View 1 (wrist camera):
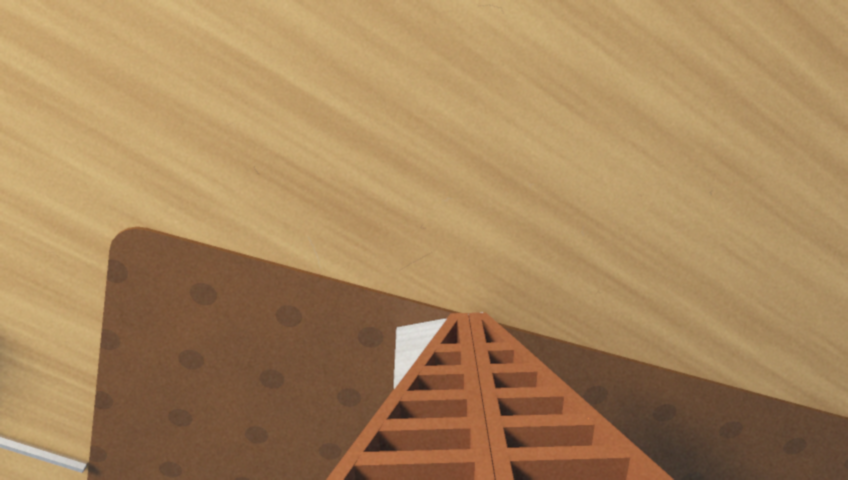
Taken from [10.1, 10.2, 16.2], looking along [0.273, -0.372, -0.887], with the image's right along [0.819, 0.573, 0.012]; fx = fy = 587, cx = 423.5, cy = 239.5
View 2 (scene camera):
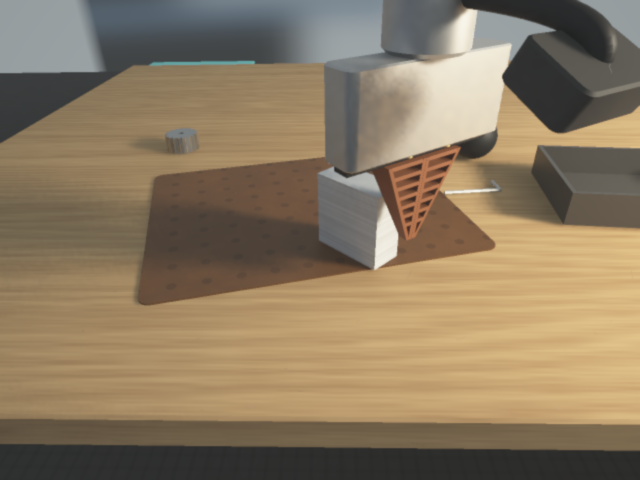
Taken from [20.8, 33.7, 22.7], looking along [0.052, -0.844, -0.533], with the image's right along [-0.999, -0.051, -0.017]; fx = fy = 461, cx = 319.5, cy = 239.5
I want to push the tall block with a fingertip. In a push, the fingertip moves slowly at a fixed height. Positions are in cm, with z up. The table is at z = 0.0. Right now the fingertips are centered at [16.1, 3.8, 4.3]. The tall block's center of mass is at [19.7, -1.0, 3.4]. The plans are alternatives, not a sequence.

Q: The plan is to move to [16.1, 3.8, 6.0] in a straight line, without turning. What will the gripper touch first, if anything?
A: Nothing

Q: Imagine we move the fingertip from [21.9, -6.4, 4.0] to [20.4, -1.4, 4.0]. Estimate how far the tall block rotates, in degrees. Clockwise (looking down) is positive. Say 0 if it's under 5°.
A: -8
